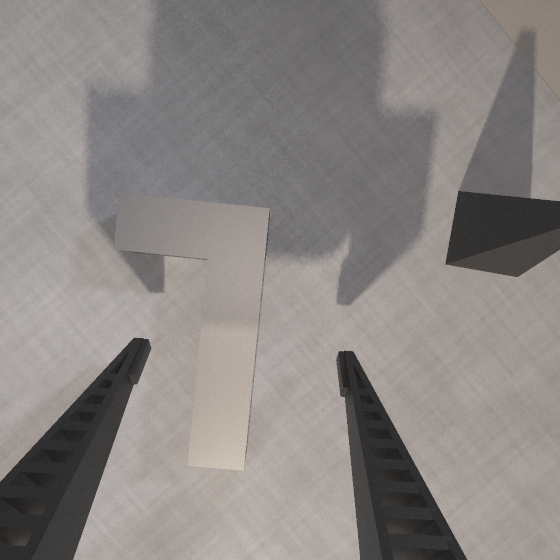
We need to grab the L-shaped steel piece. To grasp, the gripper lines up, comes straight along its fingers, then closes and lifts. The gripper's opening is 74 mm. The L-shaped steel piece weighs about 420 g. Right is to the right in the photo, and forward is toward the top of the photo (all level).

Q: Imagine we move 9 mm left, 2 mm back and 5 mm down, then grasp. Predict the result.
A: It's held firmly, and lifts cleanly.
